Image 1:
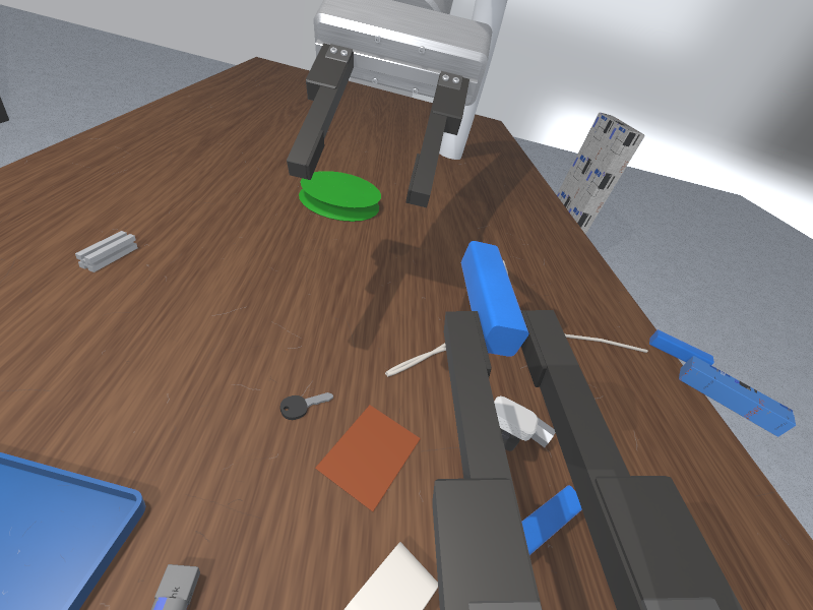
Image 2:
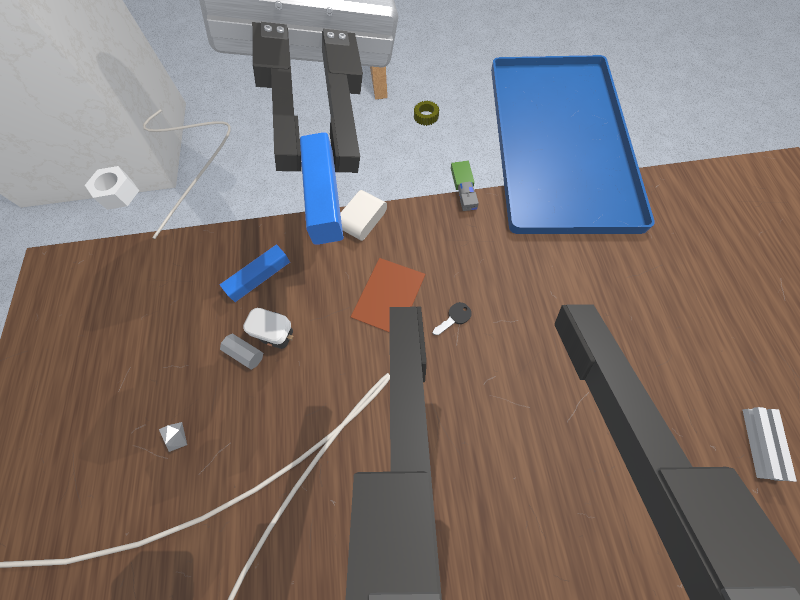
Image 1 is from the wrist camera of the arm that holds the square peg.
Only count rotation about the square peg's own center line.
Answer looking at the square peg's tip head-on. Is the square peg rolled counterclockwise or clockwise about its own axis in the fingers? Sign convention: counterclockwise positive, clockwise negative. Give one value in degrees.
+15

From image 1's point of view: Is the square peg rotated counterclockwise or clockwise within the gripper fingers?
clockwise

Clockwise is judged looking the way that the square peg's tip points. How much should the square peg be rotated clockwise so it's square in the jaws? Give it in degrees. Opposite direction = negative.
-15
